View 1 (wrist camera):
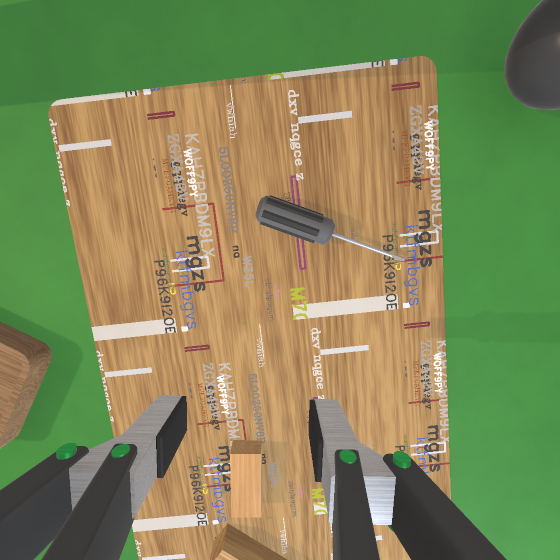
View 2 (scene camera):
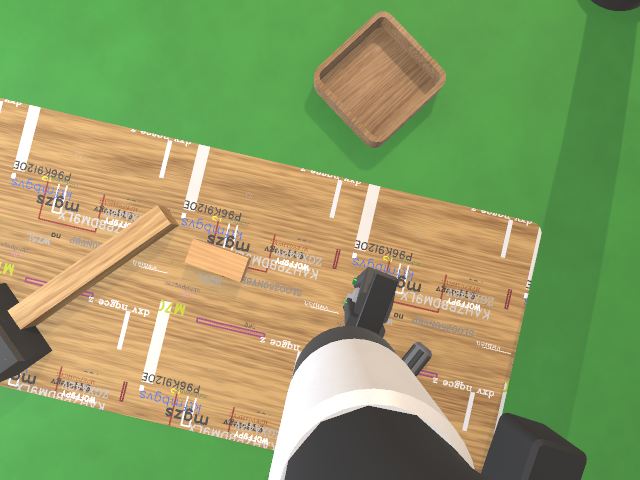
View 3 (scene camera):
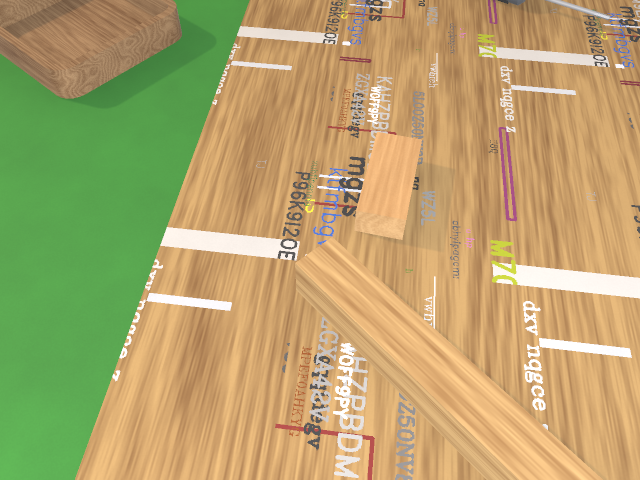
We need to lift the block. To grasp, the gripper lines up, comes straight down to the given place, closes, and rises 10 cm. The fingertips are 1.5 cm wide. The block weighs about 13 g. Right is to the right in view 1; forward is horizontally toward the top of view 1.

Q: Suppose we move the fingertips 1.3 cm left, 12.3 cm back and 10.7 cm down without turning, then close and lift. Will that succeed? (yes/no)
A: yes

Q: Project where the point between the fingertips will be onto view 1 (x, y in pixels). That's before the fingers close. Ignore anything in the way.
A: (248, 473)

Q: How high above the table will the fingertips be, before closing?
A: 0.7 cm

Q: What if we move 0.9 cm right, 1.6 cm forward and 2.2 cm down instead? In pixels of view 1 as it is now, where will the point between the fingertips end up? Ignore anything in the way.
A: (270, 354)

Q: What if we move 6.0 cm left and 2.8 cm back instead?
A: (104, 476)
